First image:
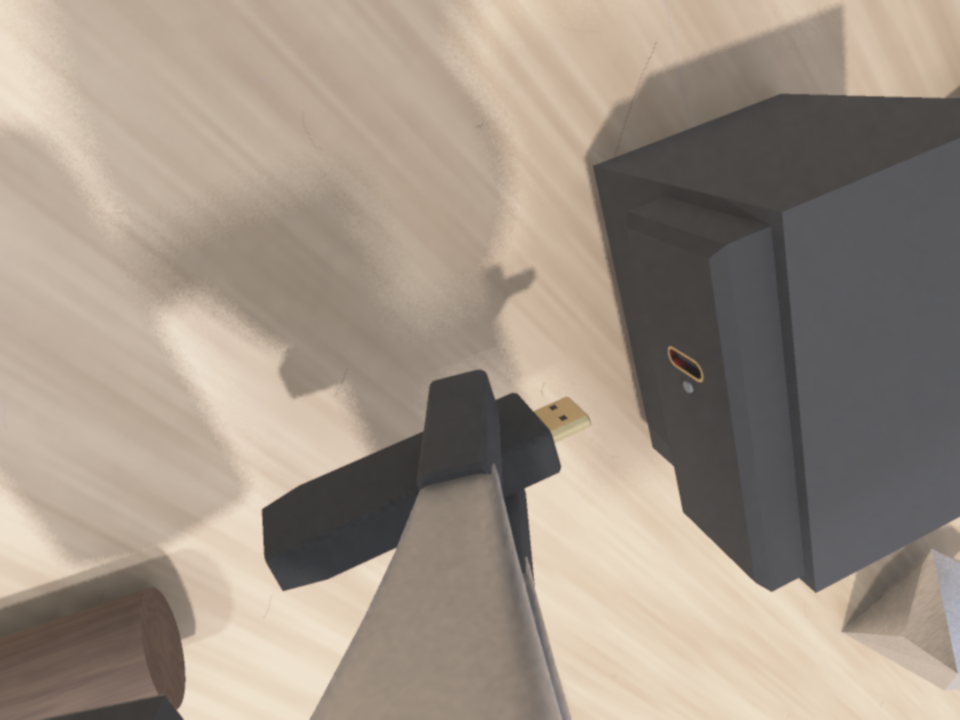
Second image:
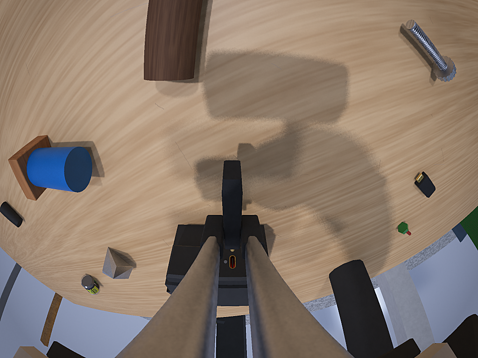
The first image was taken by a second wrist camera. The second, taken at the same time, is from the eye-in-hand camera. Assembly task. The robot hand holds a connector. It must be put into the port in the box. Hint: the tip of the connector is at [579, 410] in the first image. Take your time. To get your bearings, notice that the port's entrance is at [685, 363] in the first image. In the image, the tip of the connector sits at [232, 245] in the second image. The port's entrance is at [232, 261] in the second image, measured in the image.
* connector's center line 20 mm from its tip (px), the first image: [459, 464]
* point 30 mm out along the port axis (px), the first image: [512, 440]
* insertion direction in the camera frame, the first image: [0.91, -0.38, 0.16]
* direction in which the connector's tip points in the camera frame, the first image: [0.91, -0.38, 0.16]
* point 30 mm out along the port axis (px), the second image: [232, 232]
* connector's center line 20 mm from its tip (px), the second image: [232, 221]
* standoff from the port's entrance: 19 mm
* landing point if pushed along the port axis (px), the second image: [232, 261]
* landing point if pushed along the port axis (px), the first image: [684, 363]
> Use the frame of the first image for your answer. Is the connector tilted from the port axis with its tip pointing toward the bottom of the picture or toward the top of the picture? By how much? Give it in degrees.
0°
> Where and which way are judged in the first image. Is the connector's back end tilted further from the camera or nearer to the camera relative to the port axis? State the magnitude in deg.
0°
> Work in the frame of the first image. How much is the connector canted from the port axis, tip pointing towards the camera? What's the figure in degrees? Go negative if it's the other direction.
0
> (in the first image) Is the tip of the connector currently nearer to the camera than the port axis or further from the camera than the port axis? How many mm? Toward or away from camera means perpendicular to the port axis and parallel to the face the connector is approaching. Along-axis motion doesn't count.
0 mm
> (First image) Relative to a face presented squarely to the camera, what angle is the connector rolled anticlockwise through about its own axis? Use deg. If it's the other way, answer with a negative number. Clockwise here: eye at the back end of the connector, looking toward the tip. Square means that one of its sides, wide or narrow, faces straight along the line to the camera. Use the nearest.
-34
